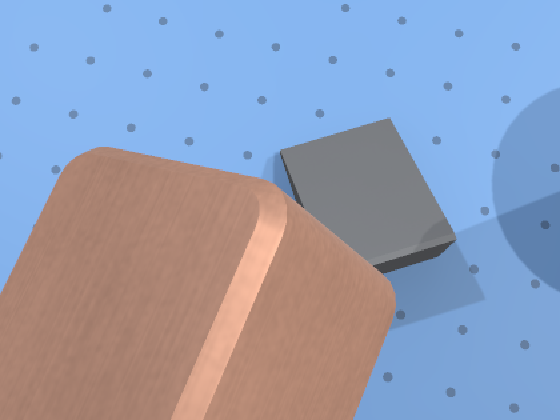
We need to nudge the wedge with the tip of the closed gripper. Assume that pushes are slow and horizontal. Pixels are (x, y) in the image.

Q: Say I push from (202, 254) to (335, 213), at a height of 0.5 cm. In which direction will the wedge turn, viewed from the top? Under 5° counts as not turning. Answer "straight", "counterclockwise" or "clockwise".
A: clockwise
